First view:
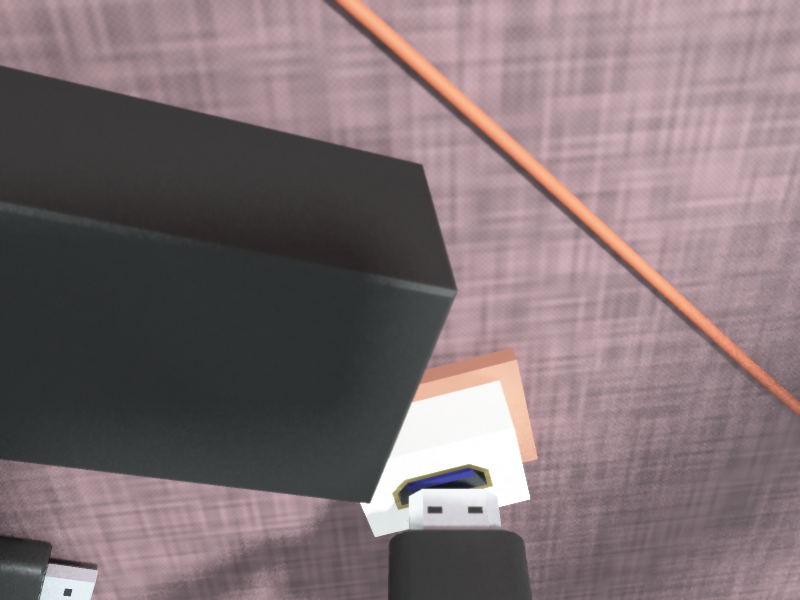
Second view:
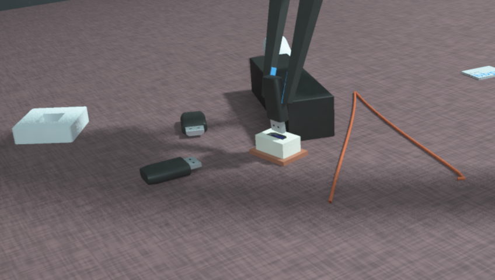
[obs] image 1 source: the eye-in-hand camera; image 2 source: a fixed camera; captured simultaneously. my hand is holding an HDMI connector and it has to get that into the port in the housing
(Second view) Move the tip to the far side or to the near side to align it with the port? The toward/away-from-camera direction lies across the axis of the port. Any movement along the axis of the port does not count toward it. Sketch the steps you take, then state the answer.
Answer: The second view: tip at [279, 131], port at [277, 135]
The first view: tip at [453, 496], port at [441, 484]
Let g be the gap along the axis, d the offset away from the second view's camera, and s the offset to the right in the second view
s ≈ 1.6 mm
In the second view it looks 3.0 mm out along the axis: 0.92 g + 0.38 d = 3.0
In the first view it looks 1.5 mm across the axis (right is positive): -0.77 d + 0.64 s = 1.5
Solving: g = 3.5 mm, d = -0.6 mm
Answer: far side

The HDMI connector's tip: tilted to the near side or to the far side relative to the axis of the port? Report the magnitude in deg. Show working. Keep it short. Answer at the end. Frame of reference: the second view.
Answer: Tip at [279, 131]
30 mm back along its center line: [274, 90]
If it were straight, that would be at [277, 90]
The difference has a component of 1.0 px to the far side
At about 0.46 px/mm, that's 1.0 / 0.46 = 2.2 mm
Its tail end leans asin(2.2 / 30) = 4° that way, so its tip points to the near side
Answer: near side, 4°

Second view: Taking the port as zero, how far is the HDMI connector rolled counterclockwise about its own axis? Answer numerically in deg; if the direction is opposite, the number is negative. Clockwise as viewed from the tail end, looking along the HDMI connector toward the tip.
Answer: -14

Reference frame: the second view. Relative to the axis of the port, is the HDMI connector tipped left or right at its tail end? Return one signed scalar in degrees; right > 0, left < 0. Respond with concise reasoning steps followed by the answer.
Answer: Tip at [279, 131]
30 mm back along its center line: [274, 90]
If it were straight, that would be at [277, 90]
The difference has a component of 3.5 px left
At about 1.46 px/mm, that's 3.5 / 1.46 = 2.4 mm
Its tail end leans asin(2.4 / 30) = 5° that way, so its tip points right
Answer: -5

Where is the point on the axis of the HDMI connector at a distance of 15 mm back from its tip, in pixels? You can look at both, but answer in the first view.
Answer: [458, 580]

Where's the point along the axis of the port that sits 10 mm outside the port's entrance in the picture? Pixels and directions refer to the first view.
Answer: [450, 534]

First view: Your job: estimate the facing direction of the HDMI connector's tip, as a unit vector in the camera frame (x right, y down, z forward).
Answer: [0.00, -0.61, 0.79]

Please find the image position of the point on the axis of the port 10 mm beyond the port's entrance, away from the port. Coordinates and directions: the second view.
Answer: [276, 122]

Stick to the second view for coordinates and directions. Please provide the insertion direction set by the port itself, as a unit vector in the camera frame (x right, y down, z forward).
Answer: [0.06, 0.92, 0.39]

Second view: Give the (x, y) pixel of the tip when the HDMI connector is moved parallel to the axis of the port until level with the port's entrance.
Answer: [279, 135]

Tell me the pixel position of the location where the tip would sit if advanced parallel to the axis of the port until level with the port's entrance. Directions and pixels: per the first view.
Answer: [449, 479]

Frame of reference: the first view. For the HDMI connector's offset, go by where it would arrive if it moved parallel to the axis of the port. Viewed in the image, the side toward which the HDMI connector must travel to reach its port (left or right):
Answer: Left

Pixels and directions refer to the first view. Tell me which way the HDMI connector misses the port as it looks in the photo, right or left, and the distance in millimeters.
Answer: Right, 1.5 millimeters

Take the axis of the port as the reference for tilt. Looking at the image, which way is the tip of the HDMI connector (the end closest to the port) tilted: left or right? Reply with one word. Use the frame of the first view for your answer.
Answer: right

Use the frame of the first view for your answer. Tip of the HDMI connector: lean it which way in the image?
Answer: Left
